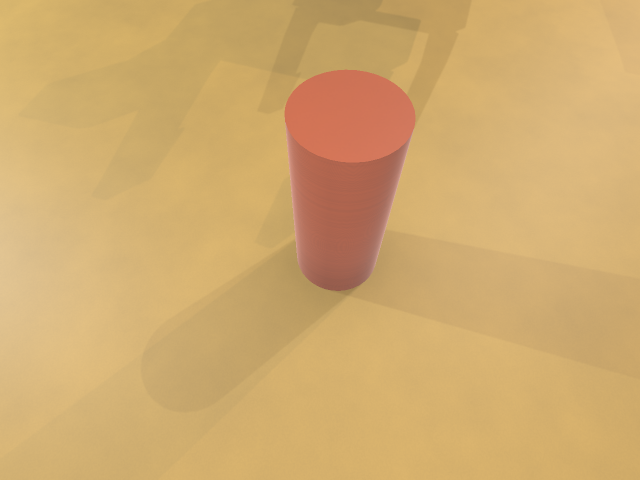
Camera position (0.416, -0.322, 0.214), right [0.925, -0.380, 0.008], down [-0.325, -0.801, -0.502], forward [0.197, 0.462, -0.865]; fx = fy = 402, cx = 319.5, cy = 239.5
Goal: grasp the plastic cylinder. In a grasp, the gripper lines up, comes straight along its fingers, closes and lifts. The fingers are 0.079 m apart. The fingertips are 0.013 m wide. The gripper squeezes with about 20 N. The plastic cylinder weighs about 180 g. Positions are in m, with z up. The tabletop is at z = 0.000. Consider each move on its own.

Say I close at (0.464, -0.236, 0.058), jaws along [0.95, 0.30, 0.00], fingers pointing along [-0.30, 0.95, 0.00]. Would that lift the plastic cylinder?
No

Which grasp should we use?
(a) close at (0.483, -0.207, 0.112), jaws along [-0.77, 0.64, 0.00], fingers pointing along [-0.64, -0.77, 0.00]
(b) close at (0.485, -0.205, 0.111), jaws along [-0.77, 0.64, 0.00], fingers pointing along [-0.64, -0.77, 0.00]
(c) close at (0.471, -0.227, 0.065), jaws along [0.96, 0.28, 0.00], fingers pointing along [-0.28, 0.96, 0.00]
(c)

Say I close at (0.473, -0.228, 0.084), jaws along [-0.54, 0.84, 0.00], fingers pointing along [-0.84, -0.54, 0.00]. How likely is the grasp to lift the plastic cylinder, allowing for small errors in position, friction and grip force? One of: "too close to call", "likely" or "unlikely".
likely
